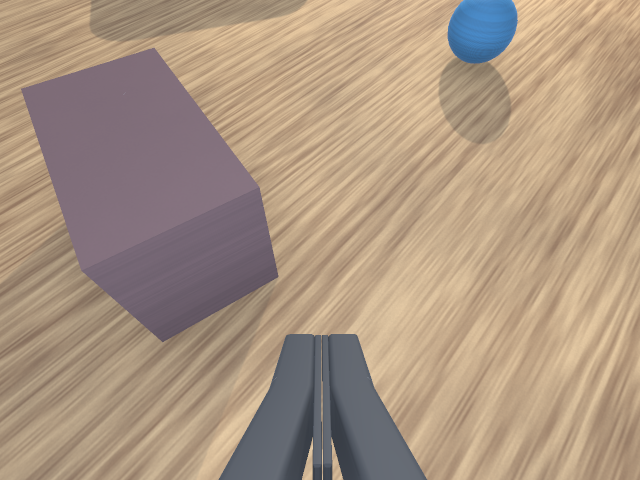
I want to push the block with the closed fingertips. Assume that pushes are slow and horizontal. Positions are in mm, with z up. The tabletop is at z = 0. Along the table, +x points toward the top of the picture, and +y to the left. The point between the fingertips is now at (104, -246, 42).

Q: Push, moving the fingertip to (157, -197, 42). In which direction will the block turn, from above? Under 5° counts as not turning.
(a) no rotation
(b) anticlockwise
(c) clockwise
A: a

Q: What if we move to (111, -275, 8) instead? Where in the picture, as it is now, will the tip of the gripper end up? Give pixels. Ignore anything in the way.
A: (398, 362)

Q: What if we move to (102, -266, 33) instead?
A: (389, 371)

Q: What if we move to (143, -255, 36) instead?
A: (346, 250)

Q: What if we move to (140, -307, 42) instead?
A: (501, 247)
